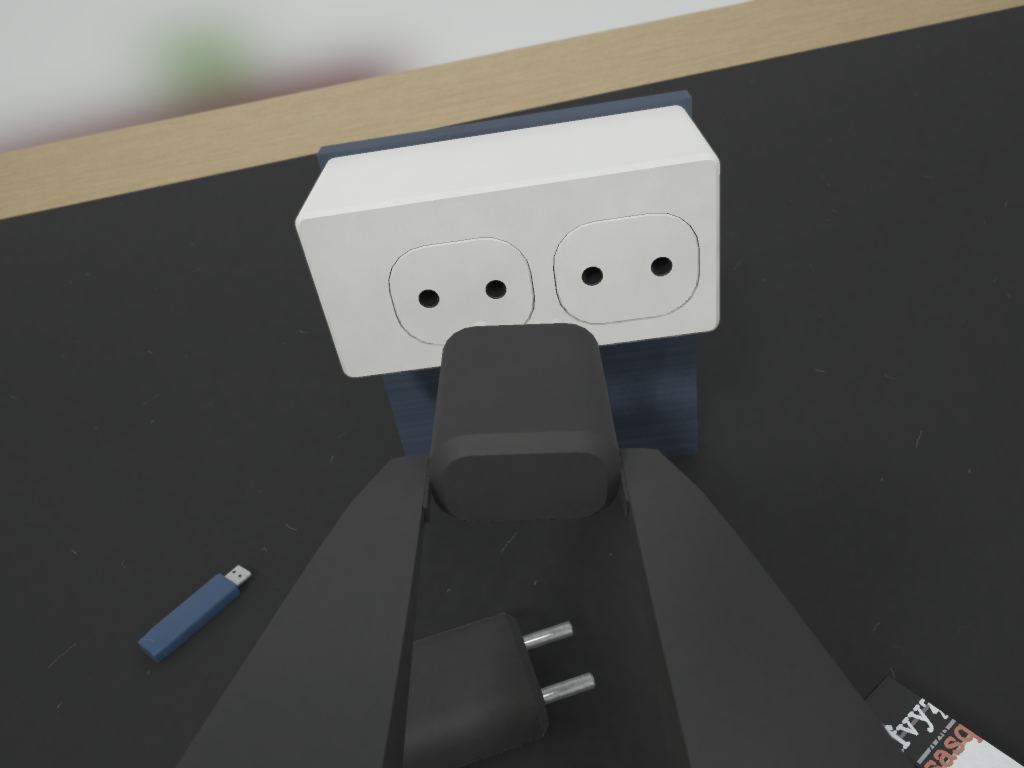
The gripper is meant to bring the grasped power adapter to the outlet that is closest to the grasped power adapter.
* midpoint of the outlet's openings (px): (462, 294)
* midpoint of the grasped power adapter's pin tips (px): (519, 325)
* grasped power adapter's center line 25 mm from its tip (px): (521, 382)
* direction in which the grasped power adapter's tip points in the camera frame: [-0.01, -0.57, 0.82]
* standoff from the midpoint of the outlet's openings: 23 mm
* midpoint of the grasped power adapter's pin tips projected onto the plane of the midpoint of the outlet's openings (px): (518, 282)
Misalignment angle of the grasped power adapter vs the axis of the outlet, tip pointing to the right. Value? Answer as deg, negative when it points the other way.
0
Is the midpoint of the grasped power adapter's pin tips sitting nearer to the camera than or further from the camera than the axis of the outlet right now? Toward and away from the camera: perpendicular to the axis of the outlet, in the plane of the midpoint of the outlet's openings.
nearer
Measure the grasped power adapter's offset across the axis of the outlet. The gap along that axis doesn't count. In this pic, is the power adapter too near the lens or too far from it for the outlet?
Too near
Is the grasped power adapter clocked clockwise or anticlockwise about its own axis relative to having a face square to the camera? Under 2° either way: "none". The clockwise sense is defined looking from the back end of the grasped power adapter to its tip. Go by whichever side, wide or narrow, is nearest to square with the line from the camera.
none
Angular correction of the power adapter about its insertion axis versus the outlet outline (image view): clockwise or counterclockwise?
counterclockwise
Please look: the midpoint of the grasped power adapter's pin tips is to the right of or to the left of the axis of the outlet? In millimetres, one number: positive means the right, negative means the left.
15
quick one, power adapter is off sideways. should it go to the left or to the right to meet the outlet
to the left
